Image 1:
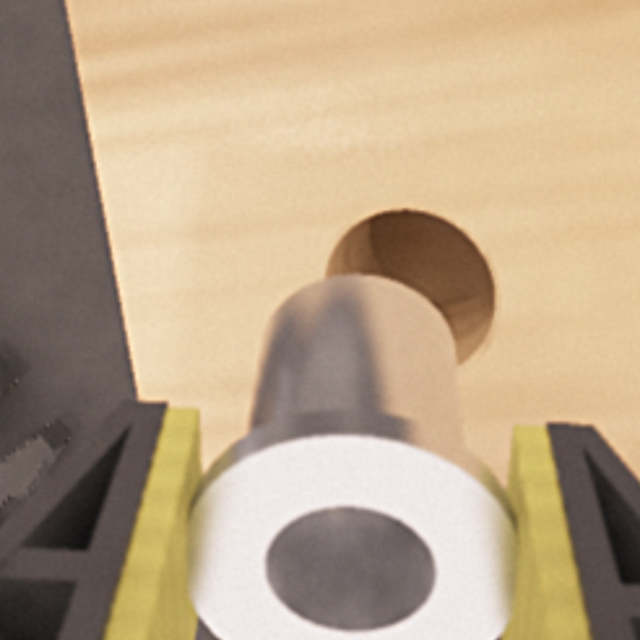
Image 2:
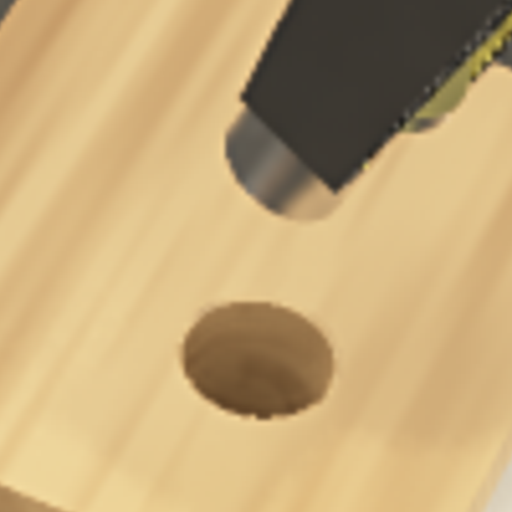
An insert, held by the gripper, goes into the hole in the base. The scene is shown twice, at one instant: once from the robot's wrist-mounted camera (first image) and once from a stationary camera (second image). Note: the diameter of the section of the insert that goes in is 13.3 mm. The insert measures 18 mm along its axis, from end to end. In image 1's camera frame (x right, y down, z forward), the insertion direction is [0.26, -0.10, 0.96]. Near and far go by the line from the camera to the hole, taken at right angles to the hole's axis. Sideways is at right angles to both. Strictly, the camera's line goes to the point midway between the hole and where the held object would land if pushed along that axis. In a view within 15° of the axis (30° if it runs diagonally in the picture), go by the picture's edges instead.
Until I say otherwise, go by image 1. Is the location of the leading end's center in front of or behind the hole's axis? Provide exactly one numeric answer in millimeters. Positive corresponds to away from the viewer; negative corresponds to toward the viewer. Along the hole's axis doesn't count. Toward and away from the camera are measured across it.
-3.2
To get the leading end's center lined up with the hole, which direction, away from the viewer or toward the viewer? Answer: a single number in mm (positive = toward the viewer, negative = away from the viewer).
-3.2
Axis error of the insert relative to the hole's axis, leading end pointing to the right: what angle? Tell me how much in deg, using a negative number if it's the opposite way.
-17
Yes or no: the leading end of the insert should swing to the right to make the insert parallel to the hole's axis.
Yes
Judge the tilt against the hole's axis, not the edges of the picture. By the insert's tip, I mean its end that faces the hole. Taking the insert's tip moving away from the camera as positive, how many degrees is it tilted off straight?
-11°
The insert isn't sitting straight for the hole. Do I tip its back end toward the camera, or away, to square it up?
Toward
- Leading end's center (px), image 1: [357, 357]
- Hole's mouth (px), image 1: [406, 295]
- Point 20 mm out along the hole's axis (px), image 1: [362, 380]
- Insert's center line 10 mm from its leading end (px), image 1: [353, 465]
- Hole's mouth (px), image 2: [259, 355]
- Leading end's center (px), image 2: [284, 166]
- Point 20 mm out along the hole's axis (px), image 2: [301, 215]
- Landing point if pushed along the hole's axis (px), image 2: [235, 337]
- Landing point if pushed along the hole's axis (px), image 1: [412, 260]
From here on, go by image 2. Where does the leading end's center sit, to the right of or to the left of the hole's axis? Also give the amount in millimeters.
2.9 mm left
